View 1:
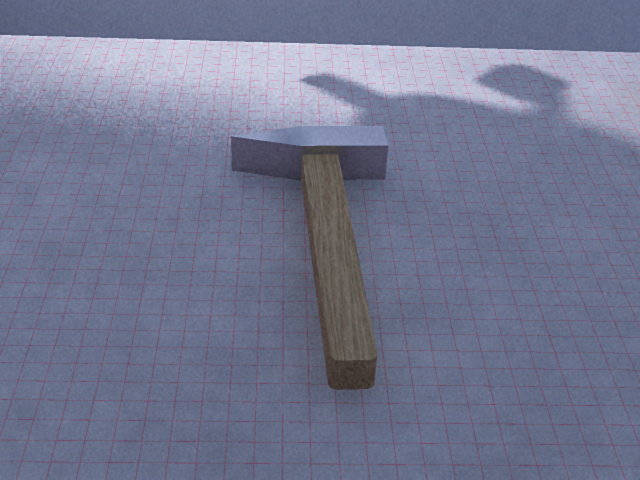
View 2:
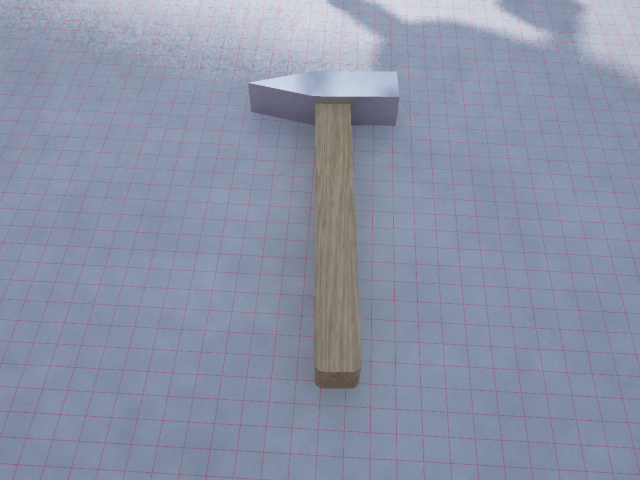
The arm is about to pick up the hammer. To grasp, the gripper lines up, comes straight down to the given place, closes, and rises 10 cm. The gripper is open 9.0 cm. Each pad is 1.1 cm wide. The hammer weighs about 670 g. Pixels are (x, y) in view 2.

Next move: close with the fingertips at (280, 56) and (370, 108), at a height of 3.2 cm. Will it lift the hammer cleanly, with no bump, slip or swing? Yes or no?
No
